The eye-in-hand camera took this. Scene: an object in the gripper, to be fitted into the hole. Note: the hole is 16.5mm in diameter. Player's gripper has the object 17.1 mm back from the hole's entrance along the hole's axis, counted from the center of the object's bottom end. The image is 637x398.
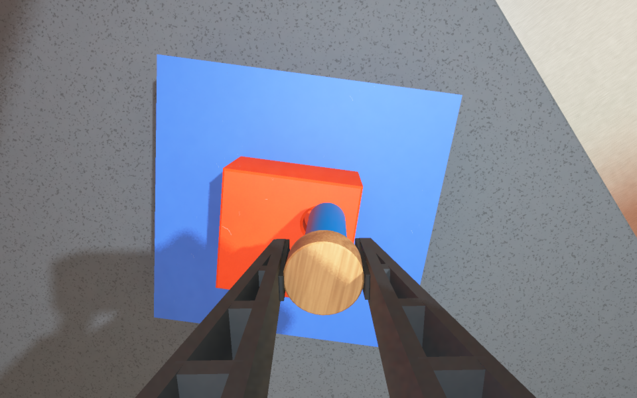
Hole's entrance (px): (319, 224)
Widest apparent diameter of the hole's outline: 34 px
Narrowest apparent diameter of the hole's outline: 32 px
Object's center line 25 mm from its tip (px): (325, 241)
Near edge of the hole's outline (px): (320, 208)
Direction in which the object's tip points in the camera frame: [0.04, -0.27, 0.96]
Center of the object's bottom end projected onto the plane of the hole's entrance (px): (327, 208)
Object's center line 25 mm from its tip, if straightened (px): (326, 241)
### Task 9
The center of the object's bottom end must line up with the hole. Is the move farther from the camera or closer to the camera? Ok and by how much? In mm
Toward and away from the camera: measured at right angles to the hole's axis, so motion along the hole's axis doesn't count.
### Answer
8 mm farther
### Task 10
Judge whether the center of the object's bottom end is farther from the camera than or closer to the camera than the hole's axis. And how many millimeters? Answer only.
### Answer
8 mm closer
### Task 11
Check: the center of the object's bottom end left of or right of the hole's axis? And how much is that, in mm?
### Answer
3 mm right
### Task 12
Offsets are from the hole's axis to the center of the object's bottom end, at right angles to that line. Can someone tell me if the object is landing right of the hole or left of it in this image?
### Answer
It's landing right of it.
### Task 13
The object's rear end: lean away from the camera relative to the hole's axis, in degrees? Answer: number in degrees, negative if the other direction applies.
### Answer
0
